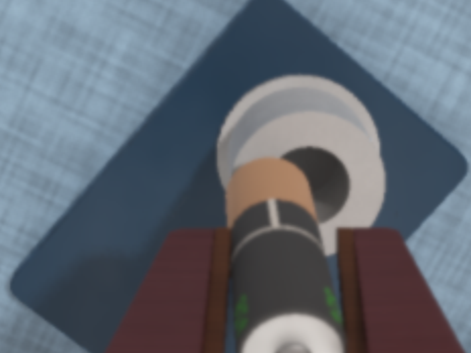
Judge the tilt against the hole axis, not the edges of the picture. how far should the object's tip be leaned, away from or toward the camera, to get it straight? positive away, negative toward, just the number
+5°

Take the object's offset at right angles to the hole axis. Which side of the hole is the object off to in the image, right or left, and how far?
Left, 7.0 mm

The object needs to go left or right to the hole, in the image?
Right

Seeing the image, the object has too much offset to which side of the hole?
The left
